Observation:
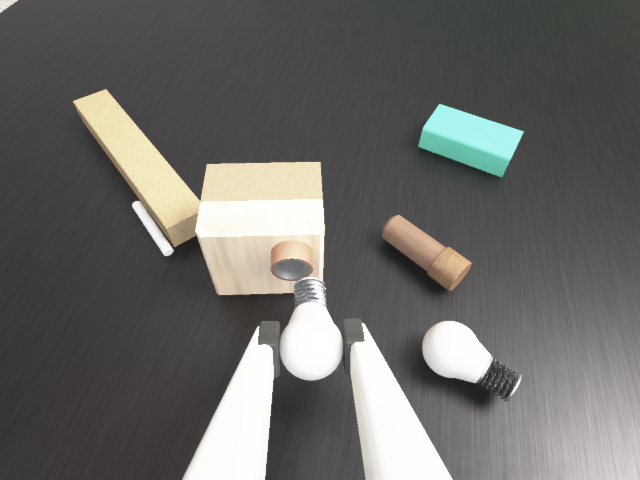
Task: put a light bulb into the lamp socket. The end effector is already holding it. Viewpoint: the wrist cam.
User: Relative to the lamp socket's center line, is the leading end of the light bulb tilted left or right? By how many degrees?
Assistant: 0°
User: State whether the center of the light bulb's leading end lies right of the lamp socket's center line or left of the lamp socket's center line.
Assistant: right
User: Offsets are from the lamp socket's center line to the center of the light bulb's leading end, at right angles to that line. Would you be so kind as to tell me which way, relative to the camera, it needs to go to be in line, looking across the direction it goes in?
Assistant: Toward the camera
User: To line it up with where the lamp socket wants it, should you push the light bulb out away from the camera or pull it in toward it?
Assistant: Pull in
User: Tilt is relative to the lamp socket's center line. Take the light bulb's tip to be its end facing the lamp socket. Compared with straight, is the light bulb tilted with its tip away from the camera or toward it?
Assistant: It's tilted with its tip away from the camera.
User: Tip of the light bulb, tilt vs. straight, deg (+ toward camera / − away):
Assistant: -6°
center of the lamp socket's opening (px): (291, 270)
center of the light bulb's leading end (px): (309, 285)
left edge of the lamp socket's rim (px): (274, 270)
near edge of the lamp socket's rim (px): (291, 260)
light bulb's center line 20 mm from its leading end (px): (310, 325)
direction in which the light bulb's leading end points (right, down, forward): [-0.04, -0.72, 0.69]
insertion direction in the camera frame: [-0.04, -0.79, 0.61]
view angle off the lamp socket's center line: 56°
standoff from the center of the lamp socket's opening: 6.8 mm
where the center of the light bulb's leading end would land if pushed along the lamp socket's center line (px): (309, 272)
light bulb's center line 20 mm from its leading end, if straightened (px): (311, 328)
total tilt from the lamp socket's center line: 6°
